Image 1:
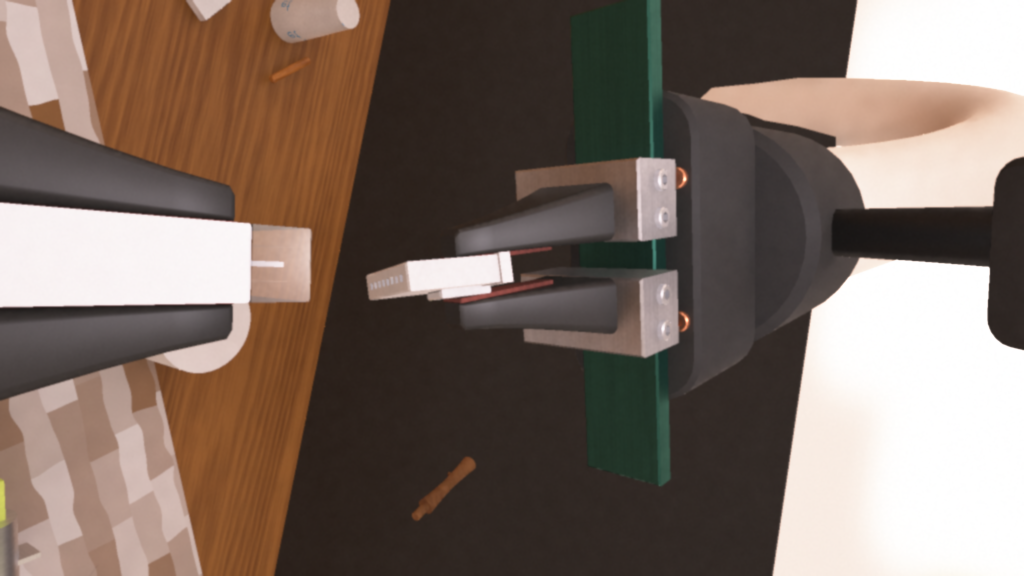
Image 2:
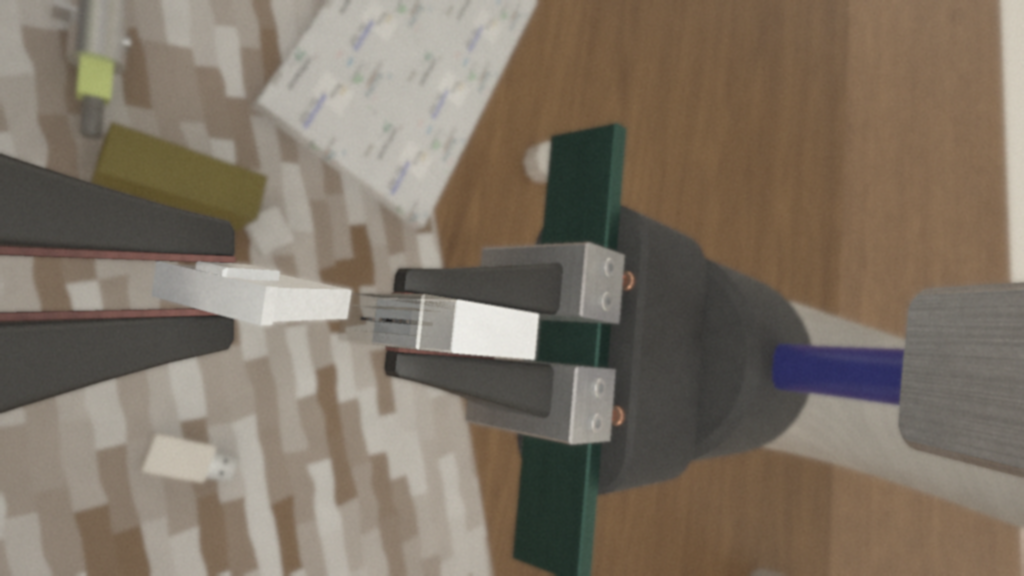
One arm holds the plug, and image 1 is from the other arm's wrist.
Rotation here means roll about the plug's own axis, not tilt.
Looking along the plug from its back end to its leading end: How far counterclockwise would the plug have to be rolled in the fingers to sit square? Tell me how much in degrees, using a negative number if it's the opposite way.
10
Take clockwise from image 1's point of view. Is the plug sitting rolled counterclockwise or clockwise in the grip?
counterclockwise
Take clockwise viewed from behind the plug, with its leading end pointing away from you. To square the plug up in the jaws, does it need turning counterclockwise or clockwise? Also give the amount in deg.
counterclockwise, 10°
